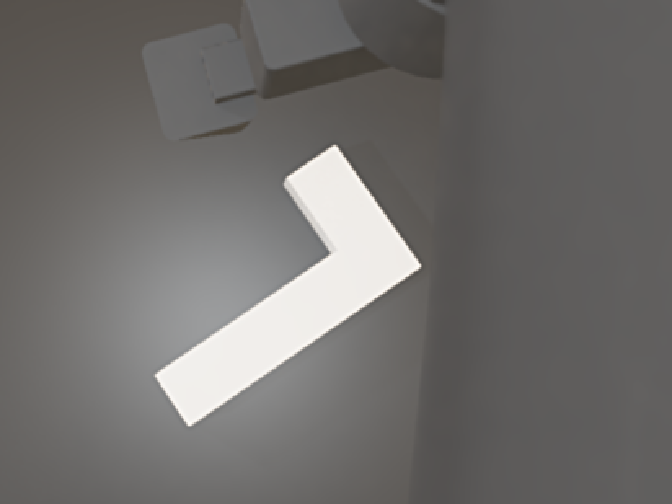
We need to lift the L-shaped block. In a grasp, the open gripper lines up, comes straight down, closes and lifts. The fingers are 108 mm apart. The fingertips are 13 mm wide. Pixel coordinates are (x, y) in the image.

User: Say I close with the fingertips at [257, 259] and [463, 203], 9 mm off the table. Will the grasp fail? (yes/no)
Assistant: no
